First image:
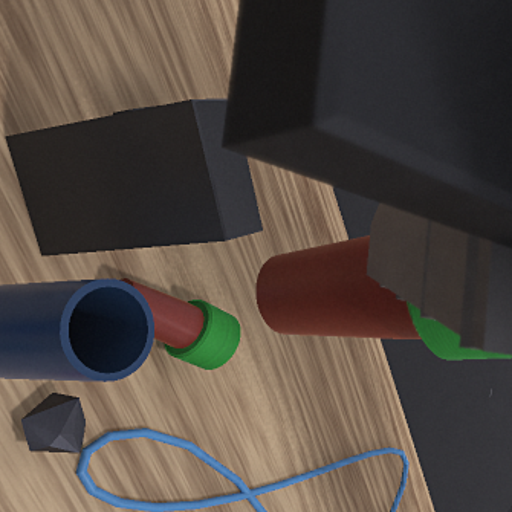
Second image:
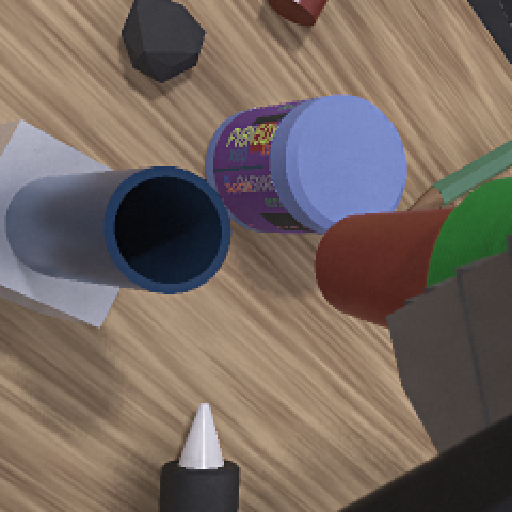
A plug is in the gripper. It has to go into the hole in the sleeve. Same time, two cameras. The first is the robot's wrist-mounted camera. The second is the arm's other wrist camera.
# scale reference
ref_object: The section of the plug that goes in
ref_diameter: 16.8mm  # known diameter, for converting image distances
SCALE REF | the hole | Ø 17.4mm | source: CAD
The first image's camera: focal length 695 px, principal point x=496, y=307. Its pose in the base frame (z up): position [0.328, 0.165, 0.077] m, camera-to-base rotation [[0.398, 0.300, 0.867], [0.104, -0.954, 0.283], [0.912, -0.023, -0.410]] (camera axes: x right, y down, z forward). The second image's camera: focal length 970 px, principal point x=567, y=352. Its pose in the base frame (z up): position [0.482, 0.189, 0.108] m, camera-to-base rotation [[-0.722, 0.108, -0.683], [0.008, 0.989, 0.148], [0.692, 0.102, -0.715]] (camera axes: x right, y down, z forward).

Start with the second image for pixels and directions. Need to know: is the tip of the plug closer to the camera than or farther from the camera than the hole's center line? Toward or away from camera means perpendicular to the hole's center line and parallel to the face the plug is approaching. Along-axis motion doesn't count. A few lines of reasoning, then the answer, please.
The second image: leading end at x=360, y=265, hole at x=170, y=230
The first image: leading end at x=284, y=294, hole at x=110, y=330
Let g be the gap along the axis, d the offset away from the second image's camera, and s the offset downward in the second image
s ≈ 3.7 mm
In the second image it looks 23.0 mm out along the axis: 0.37 g + 0.93 d - 0.03 s = 23.0
In the first image it looks 25.4 mm out along the axis: 0.6 g - 0.75 d + 0.29 s = 25.4
Solving: g = 47.8 mm, d = 5.8 mm
Answer: Farther
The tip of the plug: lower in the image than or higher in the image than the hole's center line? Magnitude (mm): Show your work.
Leading end at x=360, y=265, hole at x=170, y=230
Gap along the axis ≈ 48.0 mm
Pushed straight in, it lands at x=204, y=254
Its miss has a component of 22.4 px down in the image
Scale that way ≈ 6.12 px/mm
Offset = 22.4 / 6.12 = 3.7 mm
Answer: Lower, 3.7 mm
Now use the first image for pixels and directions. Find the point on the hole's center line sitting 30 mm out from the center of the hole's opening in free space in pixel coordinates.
x=222, y=328
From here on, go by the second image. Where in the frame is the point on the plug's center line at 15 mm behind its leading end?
x=428, y=274
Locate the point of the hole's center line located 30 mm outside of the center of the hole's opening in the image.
x=255, y=233
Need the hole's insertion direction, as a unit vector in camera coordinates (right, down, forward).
[-0.69, -0.10, 0.71]
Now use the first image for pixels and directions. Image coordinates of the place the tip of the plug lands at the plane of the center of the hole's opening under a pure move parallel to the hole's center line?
x=91, y=301
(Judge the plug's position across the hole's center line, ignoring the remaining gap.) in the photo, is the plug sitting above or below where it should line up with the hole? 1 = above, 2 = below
1
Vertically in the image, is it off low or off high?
High
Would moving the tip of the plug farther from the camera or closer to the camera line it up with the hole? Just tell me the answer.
Farther
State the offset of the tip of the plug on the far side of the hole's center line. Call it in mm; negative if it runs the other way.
-4.0
